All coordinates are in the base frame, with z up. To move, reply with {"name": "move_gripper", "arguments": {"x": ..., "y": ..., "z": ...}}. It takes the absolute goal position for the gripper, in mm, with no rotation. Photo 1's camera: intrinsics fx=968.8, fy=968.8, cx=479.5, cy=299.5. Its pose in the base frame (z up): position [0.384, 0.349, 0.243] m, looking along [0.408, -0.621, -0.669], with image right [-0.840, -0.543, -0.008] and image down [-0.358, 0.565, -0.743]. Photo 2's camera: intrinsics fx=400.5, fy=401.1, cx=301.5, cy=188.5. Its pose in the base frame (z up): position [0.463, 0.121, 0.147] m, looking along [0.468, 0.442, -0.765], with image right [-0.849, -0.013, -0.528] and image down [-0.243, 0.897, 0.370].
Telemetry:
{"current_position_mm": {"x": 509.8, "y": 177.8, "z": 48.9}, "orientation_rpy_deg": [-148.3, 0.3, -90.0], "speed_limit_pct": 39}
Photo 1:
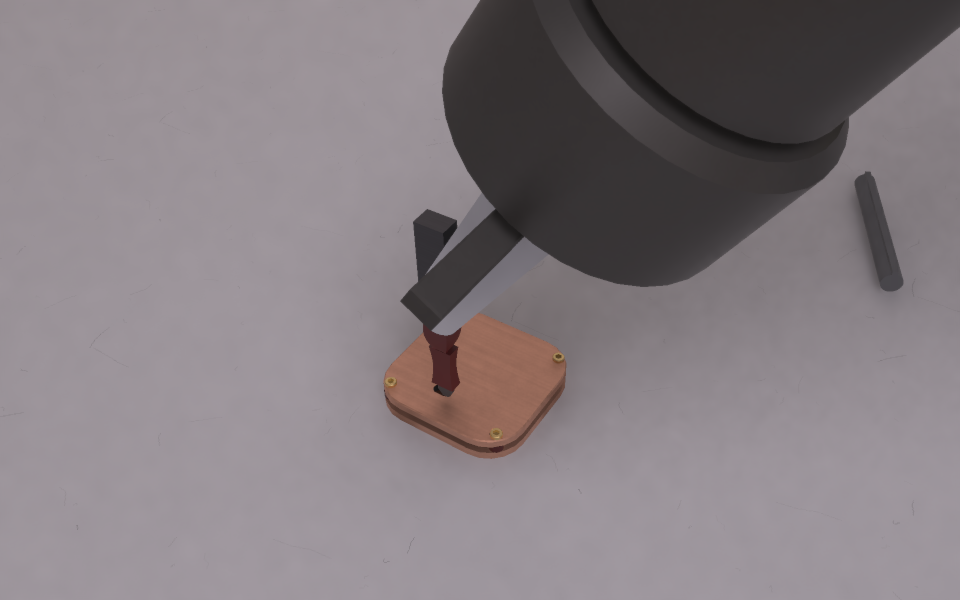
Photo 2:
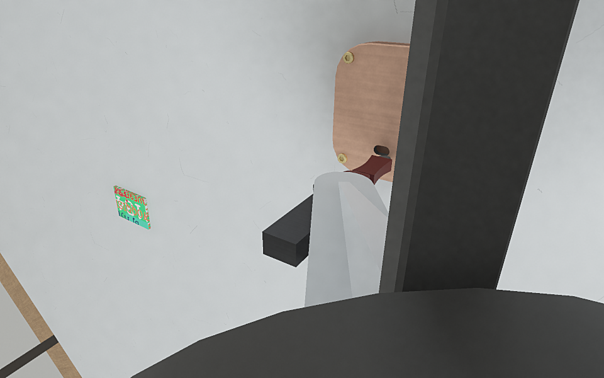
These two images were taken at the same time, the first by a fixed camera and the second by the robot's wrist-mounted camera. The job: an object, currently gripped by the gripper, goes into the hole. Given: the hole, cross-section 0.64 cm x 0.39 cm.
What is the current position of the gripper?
{"x": 509.8, "y": 177.8, "z": 48.9}

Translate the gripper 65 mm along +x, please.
{"name": "move_gripper", "arguments": {"x": 574.8, "y": 177.8, "z": 48.9}}

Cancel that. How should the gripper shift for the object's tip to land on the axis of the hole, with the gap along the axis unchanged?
{"name": "move_gripper", "arguments": {"x": 512.9, "y": 176.0, "z": 48.9}}
